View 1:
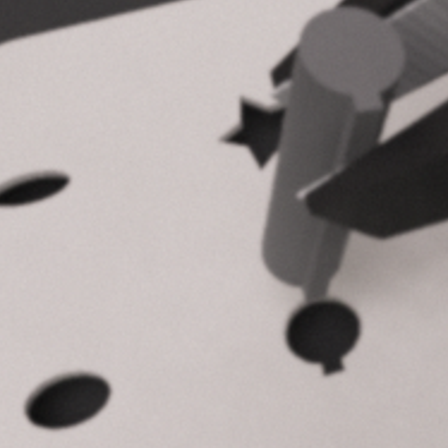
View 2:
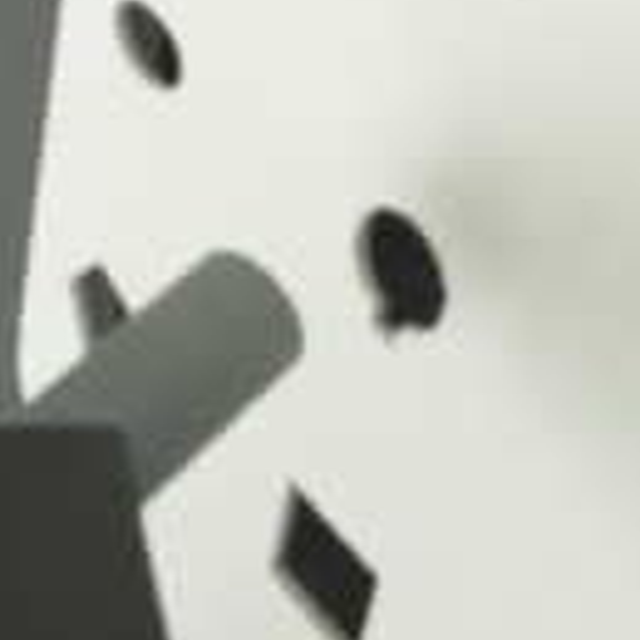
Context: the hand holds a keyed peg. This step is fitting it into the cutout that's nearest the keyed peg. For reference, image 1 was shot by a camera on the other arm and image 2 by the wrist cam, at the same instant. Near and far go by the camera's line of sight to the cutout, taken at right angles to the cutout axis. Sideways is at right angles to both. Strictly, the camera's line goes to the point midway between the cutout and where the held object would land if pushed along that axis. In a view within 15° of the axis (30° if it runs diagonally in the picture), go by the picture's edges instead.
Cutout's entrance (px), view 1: (322, 328)
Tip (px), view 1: (302, 251)
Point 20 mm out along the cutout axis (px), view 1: (303, 267)
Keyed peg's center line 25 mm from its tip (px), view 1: (323, 164)
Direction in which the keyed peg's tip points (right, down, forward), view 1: [-0.28, 0.38, 0.88]
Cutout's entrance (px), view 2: (396, 271)
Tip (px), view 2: (249, 309)
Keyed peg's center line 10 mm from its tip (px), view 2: (174, 375)
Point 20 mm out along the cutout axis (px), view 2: (228, 340)
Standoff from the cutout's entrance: 19 mm
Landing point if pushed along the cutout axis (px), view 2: (407, 246)
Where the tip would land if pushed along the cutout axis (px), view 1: (320, 310)
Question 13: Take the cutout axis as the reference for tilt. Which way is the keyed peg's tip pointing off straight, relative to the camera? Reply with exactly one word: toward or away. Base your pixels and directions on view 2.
away
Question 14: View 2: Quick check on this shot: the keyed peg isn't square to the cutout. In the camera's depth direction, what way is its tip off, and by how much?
Away from the camera, 4°
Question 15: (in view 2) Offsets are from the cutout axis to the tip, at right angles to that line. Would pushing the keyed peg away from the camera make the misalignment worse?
No
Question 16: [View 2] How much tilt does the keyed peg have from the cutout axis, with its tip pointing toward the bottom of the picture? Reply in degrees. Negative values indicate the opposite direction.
-15
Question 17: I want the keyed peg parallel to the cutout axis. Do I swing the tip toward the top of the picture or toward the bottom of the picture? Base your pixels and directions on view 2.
Down
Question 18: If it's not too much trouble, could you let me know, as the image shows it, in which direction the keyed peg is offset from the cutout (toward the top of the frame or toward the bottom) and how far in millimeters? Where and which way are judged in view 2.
Toward the top of the frame, 2 mm
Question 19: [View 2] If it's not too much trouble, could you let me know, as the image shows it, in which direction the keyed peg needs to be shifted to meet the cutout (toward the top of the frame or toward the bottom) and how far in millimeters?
Toward the bottom of the frame, 2 mm
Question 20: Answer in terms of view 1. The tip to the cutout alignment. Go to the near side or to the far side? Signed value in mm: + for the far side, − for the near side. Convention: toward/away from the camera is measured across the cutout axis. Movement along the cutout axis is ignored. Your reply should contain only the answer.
-3
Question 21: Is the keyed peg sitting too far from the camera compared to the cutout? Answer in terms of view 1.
Yes
